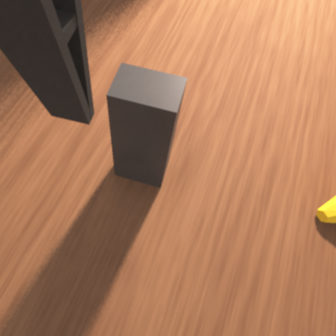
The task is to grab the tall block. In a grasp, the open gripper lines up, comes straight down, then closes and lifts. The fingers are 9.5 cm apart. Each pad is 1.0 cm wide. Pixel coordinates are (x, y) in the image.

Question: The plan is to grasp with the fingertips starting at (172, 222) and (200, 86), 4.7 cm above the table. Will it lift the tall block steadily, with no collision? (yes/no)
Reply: no
